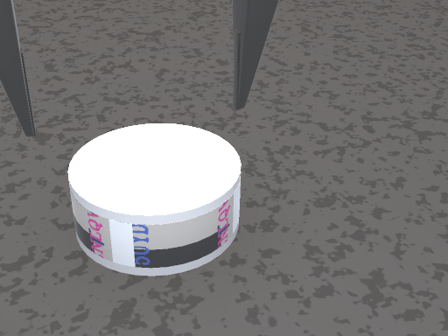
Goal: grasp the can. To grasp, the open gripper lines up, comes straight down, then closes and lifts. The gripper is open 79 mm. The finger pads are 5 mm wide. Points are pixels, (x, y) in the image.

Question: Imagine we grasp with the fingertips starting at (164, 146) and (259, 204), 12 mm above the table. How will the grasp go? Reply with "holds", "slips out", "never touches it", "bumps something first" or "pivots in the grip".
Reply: slips out
